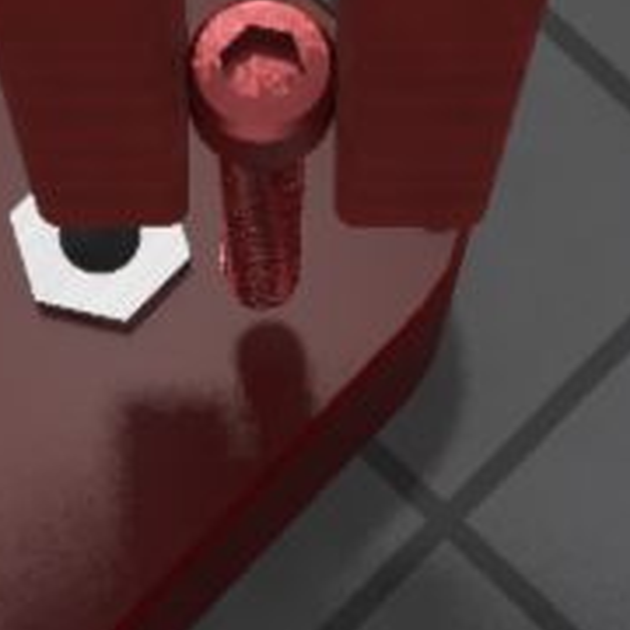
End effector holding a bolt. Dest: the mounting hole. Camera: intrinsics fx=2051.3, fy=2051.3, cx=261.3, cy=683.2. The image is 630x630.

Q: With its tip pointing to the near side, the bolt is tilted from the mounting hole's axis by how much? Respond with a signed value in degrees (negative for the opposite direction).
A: 0

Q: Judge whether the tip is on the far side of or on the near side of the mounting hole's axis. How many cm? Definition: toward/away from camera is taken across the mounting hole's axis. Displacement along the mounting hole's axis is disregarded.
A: Near side, 0.64 cm
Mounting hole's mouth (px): (99,234)
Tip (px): (261,275)
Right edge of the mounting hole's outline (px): (141,230)
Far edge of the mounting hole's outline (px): (95,195)
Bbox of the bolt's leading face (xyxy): [224, 240, 298, 311]
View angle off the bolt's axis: 20 degrees
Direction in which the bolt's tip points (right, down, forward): [0.00, 0.15, 0.99]
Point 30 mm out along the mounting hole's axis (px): (56,34)
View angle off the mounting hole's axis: 21 degrees
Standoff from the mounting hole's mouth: 0.64 cm
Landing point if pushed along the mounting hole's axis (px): (261,307)
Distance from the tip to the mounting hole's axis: 1.22 cm
